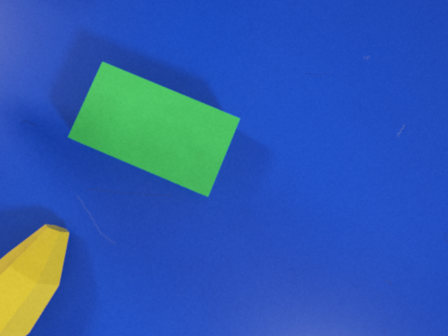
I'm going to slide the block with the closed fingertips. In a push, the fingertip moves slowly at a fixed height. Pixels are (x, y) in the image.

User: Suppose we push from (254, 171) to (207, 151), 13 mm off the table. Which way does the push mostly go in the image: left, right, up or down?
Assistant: left

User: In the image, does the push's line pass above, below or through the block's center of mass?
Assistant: Through it

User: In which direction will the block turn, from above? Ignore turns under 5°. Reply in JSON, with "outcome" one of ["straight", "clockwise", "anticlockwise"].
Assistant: {"outcome": "straight"}
